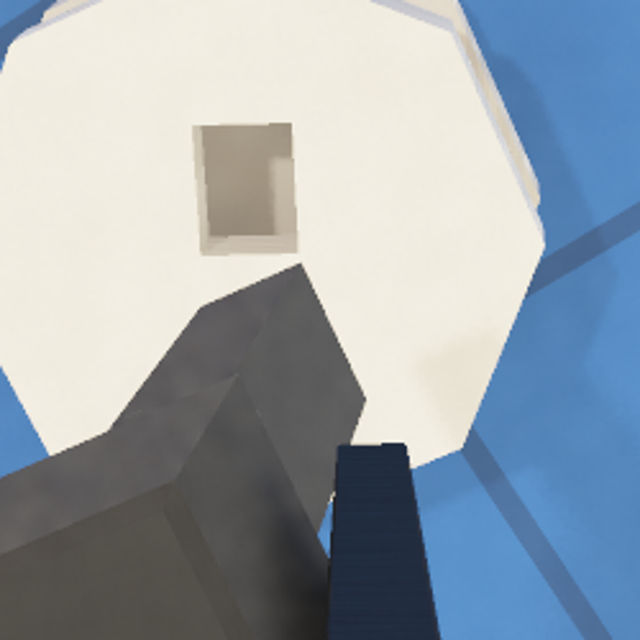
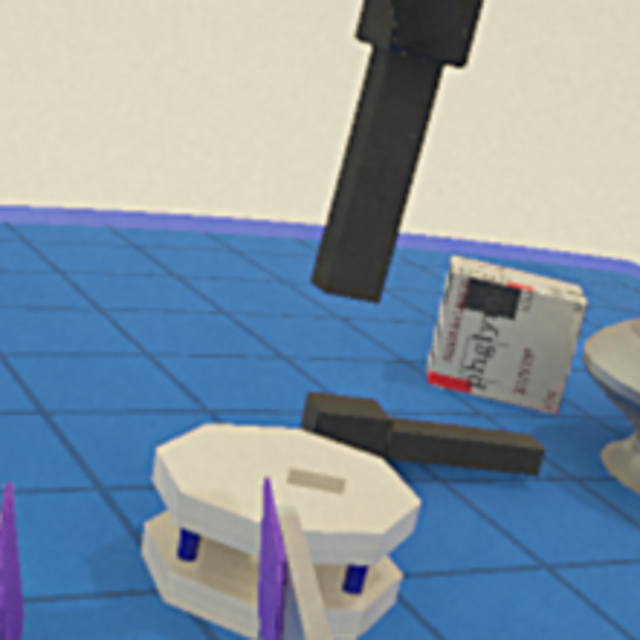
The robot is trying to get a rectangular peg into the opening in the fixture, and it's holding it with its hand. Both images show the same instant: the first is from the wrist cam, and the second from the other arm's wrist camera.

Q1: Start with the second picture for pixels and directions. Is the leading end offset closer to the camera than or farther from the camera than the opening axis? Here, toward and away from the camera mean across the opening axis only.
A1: Closer
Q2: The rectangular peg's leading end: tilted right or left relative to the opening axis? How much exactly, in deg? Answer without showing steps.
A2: Left, 4 degrees
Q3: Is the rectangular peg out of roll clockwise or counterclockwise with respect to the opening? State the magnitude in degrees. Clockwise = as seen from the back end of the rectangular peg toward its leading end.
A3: Counterclockwise, 23 degrees
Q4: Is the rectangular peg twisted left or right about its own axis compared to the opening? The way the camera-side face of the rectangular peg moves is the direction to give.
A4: Right
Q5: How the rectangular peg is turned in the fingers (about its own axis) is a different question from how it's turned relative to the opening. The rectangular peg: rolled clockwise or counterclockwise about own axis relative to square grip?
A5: Counterclockwise
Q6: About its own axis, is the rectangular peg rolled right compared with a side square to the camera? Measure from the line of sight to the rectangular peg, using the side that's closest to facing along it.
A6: Yes
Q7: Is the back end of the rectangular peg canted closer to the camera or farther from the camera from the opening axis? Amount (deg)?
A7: Farther, 3 degrees
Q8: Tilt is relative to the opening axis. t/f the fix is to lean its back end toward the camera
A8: true
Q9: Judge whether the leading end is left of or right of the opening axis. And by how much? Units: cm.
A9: Left, 0.2 cm
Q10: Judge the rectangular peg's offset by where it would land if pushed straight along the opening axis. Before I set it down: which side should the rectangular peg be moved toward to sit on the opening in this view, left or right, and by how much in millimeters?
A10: Right, 2 millimeters
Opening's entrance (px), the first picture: (245, 190)
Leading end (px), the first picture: (284, 353)
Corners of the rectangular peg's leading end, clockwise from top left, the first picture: (200, 306), (301, 261), (366, 399), (267, 442)
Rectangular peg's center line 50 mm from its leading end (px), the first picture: (181, 543)
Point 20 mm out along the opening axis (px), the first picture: (225, 240)
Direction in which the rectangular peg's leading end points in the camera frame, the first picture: [0.06, -0.30, 0.95]
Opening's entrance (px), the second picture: (316, 481)
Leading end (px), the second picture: (344, 293)
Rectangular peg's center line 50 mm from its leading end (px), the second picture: (405, 67)
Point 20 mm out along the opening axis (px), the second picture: (333, 401)
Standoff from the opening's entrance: 4.7 cm
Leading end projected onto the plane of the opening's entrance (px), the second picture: (303, 491)
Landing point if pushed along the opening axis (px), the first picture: (320, 213)
